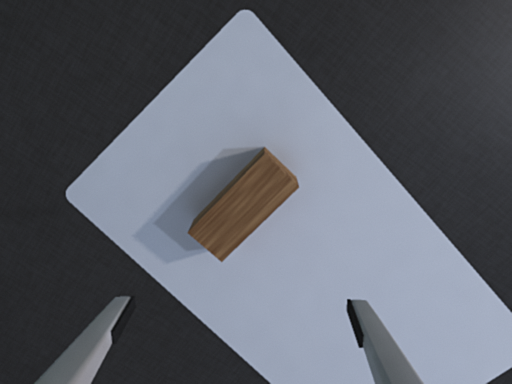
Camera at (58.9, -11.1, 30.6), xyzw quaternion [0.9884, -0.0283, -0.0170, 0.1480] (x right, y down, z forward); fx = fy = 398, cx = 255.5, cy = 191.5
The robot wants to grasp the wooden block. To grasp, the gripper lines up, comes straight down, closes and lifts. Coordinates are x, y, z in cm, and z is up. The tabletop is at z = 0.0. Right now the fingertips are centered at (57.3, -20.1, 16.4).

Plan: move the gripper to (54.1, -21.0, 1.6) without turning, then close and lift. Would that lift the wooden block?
No

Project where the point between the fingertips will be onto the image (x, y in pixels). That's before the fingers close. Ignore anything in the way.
(210, 207)

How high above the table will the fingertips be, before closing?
1.6 cm

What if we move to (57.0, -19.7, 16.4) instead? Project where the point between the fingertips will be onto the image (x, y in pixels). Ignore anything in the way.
(230, 295)

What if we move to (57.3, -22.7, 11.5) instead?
(249, 293)

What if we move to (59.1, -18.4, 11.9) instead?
(277, 222)

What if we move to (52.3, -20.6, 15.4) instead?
(128, 305)
